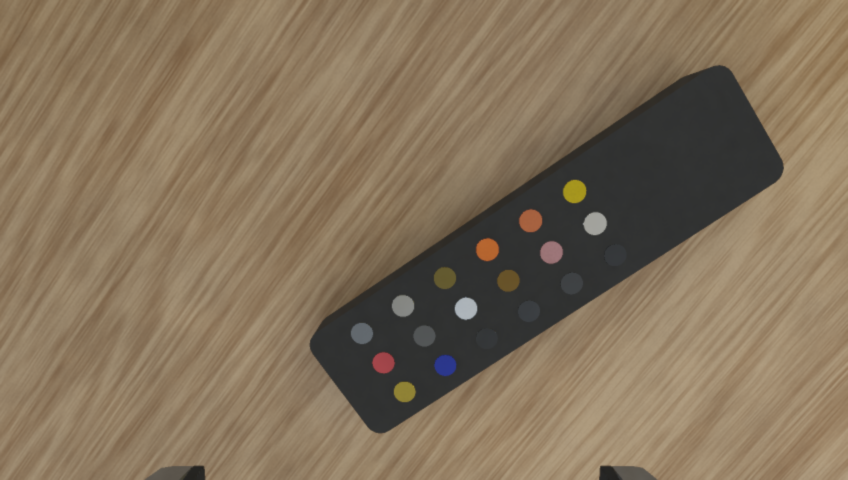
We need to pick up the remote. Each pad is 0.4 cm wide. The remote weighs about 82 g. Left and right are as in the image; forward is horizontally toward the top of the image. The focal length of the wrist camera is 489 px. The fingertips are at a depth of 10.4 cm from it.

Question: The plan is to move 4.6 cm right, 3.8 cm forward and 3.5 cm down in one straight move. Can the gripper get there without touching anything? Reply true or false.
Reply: true

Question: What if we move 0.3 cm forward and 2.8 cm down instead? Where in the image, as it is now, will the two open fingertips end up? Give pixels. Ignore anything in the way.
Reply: [251, 399] and [562, 399]

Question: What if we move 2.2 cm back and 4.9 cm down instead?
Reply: [278, 442] and [540, 442]

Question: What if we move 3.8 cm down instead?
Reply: [263, 392] and [552, 392]

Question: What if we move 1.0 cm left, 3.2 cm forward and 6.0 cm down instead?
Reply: [251, 268] and [508, 268]

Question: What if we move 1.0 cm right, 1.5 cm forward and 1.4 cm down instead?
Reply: [271, 378] and [622, 378]

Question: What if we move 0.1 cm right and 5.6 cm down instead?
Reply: [284, 367] and [540, 367]

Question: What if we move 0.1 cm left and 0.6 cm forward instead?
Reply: [197, 447] and [593, 447]
